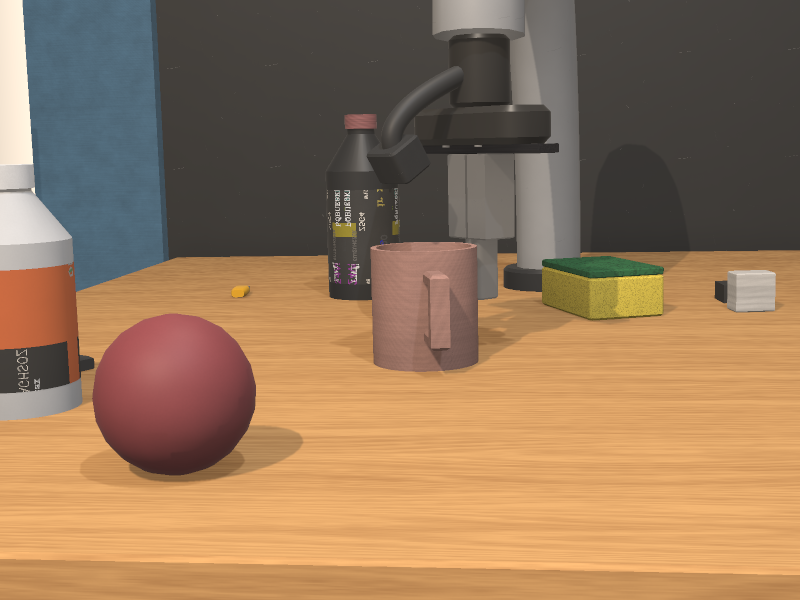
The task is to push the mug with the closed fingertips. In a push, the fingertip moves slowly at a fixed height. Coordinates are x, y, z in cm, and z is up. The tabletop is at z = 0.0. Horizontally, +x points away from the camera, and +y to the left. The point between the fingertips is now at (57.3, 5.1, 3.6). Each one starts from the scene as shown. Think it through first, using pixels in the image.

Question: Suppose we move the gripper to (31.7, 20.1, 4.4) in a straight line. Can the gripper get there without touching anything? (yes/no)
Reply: Path of the gripper's tip: (482, 298) to (201, 364)
Height above the table: 3.6 cm to 4.4 cm
After 0.7 cm, a finger hits the mug at (464, 242).
Answer: no

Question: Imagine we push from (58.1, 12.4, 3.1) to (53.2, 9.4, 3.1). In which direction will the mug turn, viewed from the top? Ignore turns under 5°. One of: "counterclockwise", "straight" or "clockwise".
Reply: Center of mass: (426, 313)
Path: (376, 306) to (421, 315)
Looking along the push, its line passes 0.1 cm right of the center of mass.
That leaves almost no lever to turn it.
Answer: straight
